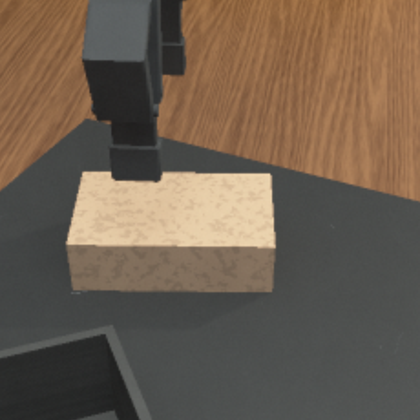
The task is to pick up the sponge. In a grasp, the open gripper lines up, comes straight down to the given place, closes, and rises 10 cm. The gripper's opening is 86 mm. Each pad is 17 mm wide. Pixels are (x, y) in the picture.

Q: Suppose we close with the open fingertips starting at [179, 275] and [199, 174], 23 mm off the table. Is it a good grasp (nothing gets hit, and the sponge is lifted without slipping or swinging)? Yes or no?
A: Yes
